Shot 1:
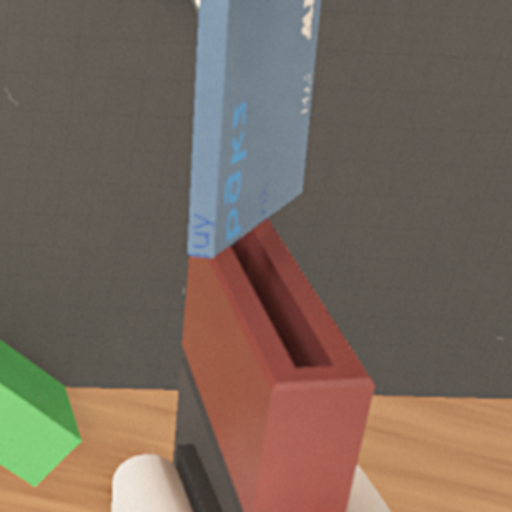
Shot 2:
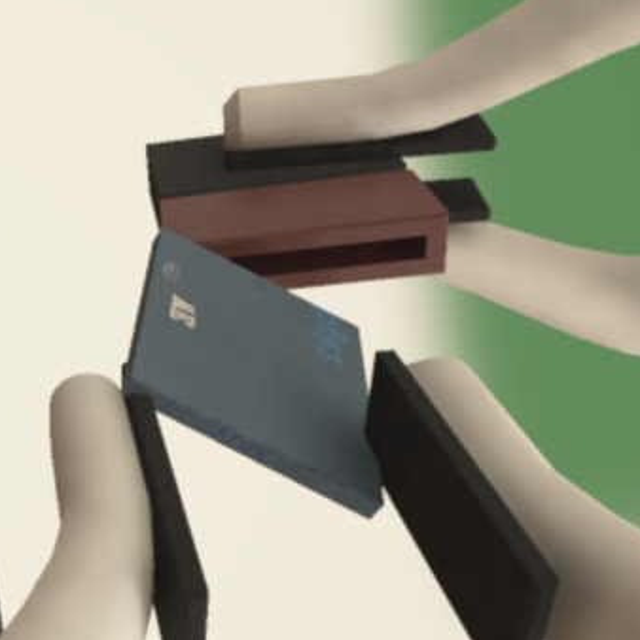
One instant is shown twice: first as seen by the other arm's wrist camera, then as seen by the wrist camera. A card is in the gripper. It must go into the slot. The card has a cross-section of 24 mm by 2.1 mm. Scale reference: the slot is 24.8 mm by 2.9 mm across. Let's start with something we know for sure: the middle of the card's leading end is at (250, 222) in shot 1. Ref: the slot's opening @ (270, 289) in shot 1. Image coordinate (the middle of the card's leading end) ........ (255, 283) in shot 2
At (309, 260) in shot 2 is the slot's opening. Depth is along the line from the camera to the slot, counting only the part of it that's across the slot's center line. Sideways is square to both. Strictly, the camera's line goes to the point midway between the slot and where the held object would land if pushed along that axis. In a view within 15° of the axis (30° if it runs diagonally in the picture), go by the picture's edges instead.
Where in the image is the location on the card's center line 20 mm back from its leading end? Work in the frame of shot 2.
(253, 377)
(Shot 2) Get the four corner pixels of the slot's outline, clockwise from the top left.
(194, 261), (427, 235), (425, 258), (195, 284)
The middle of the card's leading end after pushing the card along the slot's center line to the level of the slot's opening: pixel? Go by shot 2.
(250, 270)
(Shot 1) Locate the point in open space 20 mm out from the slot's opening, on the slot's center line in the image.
(305, 38)
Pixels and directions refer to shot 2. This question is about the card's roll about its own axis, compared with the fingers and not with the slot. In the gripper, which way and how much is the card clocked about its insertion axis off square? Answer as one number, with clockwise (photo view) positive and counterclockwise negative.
27°
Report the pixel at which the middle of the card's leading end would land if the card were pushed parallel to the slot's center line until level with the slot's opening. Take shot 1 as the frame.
(246, 256)
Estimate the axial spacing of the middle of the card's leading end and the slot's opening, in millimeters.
3
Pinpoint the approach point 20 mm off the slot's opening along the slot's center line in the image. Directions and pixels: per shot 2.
(355, 347)
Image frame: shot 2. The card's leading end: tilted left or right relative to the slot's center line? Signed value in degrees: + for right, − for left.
9
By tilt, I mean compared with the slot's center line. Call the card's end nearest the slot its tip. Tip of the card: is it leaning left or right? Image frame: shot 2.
Right.
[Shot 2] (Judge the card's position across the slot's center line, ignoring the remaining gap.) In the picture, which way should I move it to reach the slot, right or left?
right
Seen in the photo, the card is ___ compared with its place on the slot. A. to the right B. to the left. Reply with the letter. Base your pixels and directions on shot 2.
B
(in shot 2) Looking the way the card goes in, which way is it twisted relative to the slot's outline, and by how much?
Clockwise, 33°
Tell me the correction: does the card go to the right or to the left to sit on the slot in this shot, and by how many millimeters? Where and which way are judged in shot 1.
To the right, 2 millimeters
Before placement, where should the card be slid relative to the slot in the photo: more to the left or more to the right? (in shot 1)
It should be slid more to the right.
